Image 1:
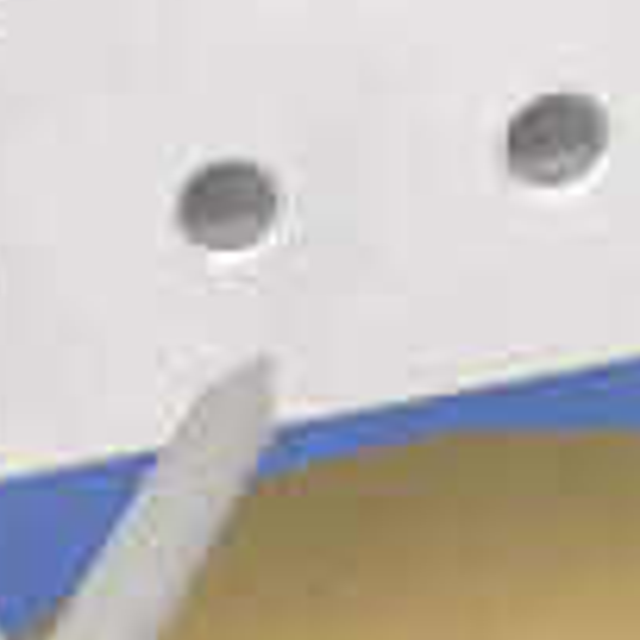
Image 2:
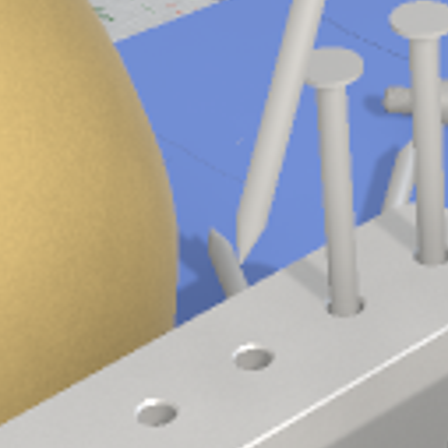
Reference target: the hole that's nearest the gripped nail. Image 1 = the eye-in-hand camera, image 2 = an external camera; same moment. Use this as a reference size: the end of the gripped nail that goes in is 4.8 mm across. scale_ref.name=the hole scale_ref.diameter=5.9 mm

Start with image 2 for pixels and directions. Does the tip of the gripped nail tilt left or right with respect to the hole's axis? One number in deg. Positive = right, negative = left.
-18

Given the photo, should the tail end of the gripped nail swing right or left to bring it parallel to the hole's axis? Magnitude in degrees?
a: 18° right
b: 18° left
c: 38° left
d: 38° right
b

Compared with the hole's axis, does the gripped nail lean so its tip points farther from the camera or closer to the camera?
Closer

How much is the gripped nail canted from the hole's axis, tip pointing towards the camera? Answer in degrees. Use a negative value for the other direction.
+9

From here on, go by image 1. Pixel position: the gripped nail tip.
(267, 360)

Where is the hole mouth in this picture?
(229, 212)

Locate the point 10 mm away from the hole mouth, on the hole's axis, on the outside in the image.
(242, 288)

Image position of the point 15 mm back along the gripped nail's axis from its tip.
(192, 488)

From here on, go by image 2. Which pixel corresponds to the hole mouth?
(252, 357)

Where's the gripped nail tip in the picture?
(240, 262)

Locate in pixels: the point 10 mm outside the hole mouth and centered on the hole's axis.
(248, 306)

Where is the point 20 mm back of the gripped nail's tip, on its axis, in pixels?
(270, 147)

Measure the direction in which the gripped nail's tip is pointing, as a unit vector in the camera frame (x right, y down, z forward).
[-0.27, 0.87, 0.42]

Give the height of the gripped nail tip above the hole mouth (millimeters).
19

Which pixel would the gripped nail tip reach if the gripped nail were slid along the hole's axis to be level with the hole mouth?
(248, 358)

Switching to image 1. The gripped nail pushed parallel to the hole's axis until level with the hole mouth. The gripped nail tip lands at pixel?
(241, 212)
